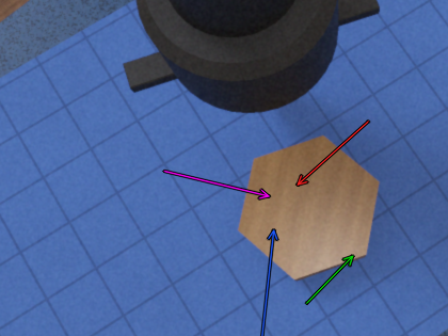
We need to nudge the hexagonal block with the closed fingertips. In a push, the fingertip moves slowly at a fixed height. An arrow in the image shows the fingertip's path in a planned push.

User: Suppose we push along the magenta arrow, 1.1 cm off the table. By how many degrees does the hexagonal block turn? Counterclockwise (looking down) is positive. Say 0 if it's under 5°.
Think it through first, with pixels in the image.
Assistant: The push goes from (164, 171) to (268, 196).
In the image, it goes mostly right.
The center of mass is at (309, 208).
The push's line passes through the center of mass.
Pushing right, through the center of mass, slides it with almost no turn.
Answer: 0
